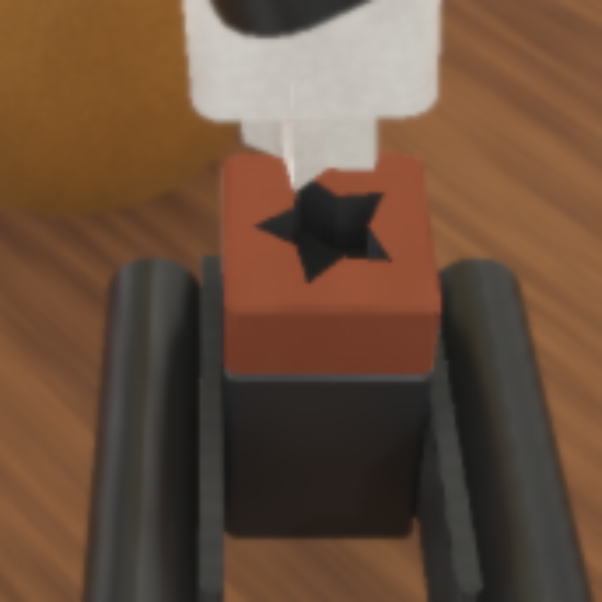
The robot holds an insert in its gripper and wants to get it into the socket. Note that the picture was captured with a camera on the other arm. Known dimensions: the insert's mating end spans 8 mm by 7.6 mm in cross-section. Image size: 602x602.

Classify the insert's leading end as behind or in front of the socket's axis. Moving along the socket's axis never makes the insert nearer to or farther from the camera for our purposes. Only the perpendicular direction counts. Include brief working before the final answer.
Leading end at x=314, y=142, socket at x=327, y=226
Gap along the axis ≈ 18.2 mm
Pushed straight in, it lands at x=305, y=338
Its miss has a component of 113.6 px toward the viewer
Scale that way ≈ 12.03 px/mm
Offset = 113.6 / 12.03 = 9.4 mm
=> In front
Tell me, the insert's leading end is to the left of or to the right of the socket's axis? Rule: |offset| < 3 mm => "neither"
neither
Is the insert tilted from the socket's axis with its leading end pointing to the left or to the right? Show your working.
Leading end at x=314, y=142
10 mm back along its center line: x=311, y=13
If it were straight, that would be at x=320, y=15
The difference has a component of 9.3 px to the left
At about 18.05 px/mm, that's 9.3 / 18.05 = 0.5 mm
Its back end leans asin(0.5 / 10) = 3° that way, so its leading end points to the right
=> Right
